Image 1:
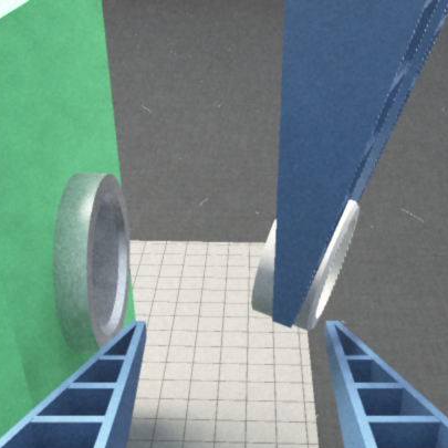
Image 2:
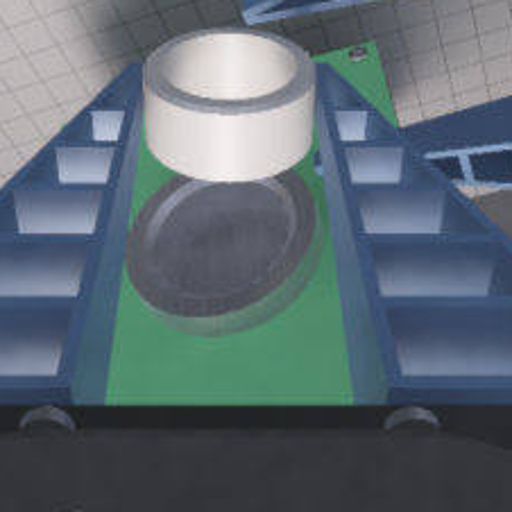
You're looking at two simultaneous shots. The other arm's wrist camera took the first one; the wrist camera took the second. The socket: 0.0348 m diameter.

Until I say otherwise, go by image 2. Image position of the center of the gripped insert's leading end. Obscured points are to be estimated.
(229, 131)

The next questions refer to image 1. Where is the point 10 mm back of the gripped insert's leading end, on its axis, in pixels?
(317, 262)

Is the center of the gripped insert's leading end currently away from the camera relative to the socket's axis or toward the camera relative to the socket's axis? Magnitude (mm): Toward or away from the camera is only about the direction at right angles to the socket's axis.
toward, 22 mm

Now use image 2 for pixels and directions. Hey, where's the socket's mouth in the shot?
(218, 229)

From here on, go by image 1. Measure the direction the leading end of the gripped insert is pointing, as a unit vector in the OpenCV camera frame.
[-0.91, -0.36, 0.18]

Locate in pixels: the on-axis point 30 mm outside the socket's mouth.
(219, 269)

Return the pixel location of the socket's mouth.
(111, 264)

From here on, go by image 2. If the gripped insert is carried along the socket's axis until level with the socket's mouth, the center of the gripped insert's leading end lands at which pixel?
(289, 269)

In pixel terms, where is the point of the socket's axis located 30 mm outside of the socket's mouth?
(176, 146)

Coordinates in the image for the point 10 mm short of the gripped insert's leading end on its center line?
(229, 86)

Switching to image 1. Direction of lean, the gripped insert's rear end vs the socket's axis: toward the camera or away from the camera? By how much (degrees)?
toward, 11 deg

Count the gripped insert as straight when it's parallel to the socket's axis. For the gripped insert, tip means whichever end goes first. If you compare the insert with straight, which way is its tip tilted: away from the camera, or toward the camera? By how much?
Away from the camera, 11 degrees

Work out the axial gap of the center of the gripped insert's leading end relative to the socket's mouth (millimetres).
45 mm

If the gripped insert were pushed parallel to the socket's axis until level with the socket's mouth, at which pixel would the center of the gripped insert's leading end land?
(89, 241)

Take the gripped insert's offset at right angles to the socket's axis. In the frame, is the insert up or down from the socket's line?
It's up from the line in the frame.

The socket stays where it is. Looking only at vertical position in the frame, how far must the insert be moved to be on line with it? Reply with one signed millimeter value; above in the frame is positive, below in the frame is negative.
-6 mm

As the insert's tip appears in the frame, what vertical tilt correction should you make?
Tip tilted down

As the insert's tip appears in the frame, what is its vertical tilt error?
Tip tilted up

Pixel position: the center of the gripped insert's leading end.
(277, 248)
